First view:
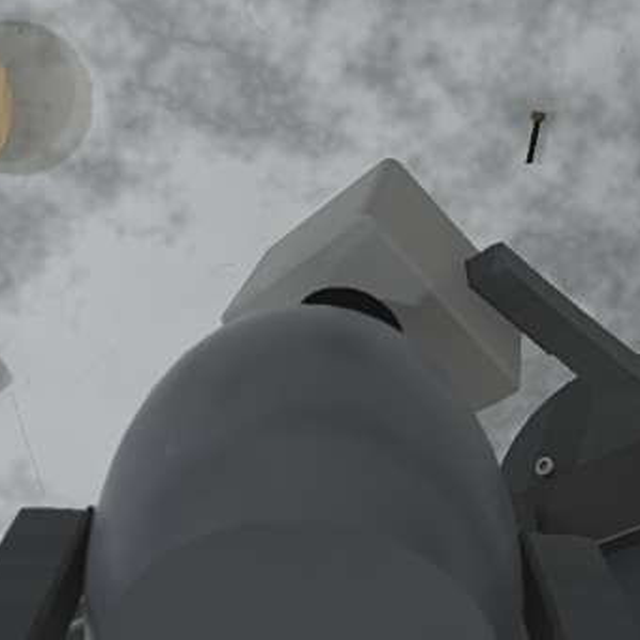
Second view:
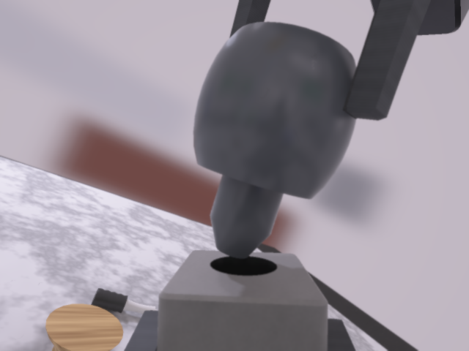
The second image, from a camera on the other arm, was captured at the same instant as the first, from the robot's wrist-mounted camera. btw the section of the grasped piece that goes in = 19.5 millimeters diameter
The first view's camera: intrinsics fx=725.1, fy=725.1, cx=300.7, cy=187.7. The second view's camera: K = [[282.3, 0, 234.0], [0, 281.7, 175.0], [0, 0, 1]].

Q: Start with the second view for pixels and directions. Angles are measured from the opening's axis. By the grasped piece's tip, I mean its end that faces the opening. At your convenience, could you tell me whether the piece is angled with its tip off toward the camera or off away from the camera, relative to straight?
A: Away
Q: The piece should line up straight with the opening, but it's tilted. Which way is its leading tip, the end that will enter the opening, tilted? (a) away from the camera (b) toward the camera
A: a
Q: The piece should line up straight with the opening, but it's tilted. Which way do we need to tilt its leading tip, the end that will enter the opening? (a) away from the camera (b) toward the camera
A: b
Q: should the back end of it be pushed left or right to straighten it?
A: left
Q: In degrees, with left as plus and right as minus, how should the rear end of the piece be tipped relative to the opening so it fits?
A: +15.4°
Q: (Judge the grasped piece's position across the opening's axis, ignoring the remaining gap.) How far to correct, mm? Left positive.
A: -3.6 mm
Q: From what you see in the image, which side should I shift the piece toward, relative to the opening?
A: The right
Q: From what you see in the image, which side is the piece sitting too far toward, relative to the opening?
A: The left
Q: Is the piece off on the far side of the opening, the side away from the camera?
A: Yes
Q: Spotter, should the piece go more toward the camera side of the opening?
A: Yes
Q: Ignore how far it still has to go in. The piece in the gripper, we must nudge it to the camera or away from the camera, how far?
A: To the camera, 3.8 mm.
